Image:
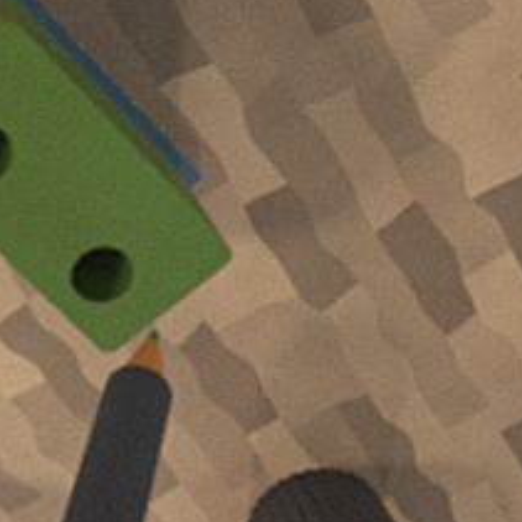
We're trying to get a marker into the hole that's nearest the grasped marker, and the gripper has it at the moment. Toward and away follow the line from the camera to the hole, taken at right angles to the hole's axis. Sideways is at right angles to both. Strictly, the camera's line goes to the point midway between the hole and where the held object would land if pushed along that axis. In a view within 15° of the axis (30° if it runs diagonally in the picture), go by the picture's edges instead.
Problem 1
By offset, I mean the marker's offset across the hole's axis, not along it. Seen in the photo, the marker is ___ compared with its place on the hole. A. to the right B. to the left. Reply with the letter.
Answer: A
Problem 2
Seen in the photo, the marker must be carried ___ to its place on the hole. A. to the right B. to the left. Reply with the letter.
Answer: B
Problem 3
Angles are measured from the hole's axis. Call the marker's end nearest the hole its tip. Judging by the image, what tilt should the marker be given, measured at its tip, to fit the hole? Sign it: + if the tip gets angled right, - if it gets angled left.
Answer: -20.5°
